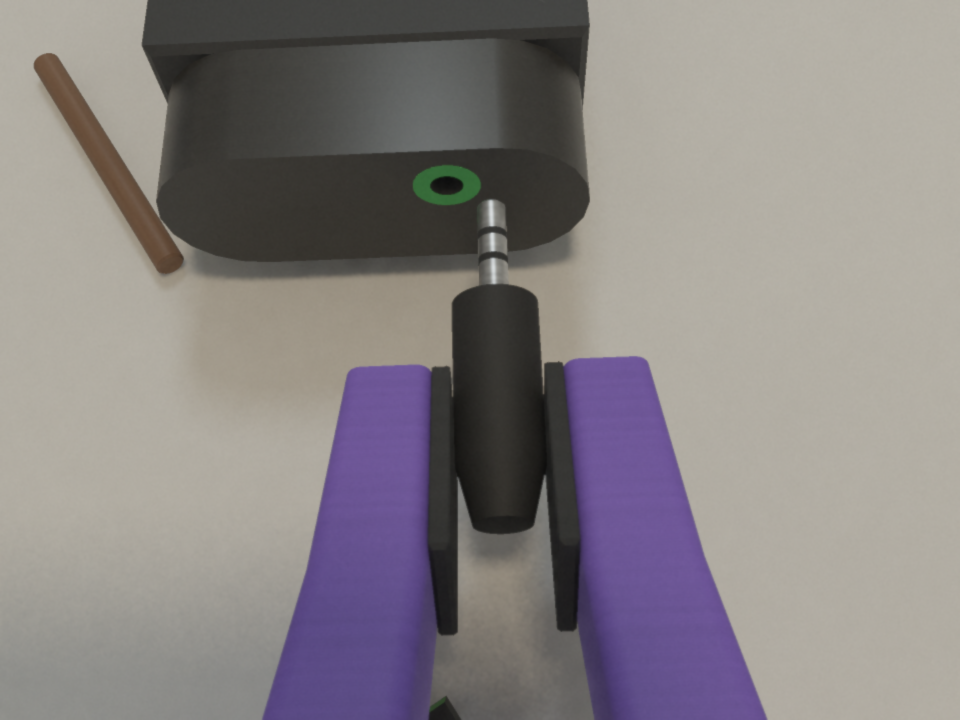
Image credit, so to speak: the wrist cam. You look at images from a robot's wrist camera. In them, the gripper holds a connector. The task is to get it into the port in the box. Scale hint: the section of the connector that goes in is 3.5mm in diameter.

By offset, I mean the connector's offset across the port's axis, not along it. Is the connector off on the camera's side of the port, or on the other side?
the camera's side
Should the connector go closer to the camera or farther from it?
Farther
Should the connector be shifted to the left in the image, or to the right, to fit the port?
It should be shifted to the left.
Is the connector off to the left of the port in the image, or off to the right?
It's off to the right.
